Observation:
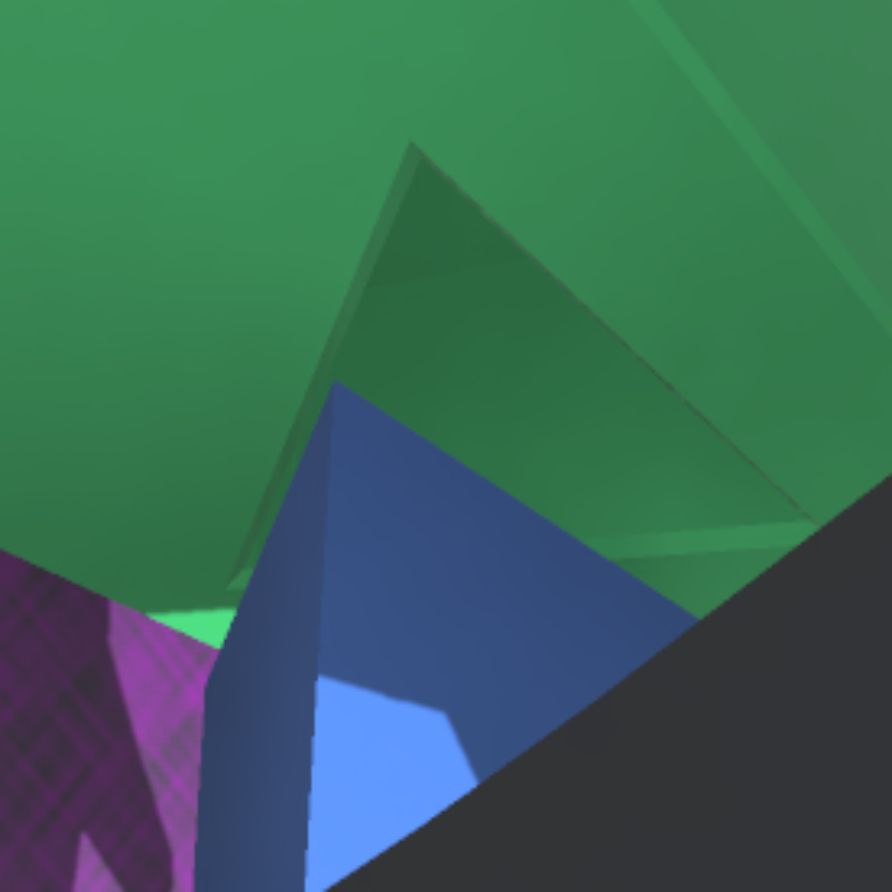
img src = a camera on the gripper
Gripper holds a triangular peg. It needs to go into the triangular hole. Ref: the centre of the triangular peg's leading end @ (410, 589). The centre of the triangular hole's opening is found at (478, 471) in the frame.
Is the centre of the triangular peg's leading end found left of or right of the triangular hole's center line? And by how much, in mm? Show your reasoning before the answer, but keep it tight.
Leading end at (410, 589), triangular hole at (478, 471)
Gap along the axis ≈ 4.4 mm
Pushed straight in, it lands at (418, 523)
Its miss has a component of 53.3 px left
Scale that way ≈ 16.44 px/mm
Offset = 53.3 / 16.44 = 3.2 mm
So: 3.2 mm left

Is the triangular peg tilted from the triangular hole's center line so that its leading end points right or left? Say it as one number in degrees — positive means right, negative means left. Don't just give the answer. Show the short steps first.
Leading end at (410, 589)
10 mm back along its center line: (402, 739)
If it were straight, that would be at (392, 740)
The difference has a component of 10.3 px right
At about 15.69 px/mm, that's 10.3 / 15.69 = 0.7 mm
Its back end leans asin(0.7 / 10) = 4° that way, so its leading end points left
So: -4

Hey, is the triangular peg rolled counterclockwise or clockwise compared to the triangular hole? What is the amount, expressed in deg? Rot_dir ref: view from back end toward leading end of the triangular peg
0°

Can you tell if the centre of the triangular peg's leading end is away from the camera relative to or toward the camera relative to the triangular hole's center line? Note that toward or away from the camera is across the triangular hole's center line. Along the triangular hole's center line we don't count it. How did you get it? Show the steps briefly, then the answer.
Leading end at (410, 589), triangular hole at (478, 471)
Gap along the axis ≈ 4.4 mm
Pushed straight in, it lands at (418, 523)
Its miss has a component of 53.2 px away from the camera
Scale that way ≈ 9.1 px/mm
Offset = 53.2 / 9.1 = 5.8 mm
So: away

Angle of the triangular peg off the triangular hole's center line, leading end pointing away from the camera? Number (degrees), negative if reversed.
1
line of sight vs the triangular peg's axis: 63°
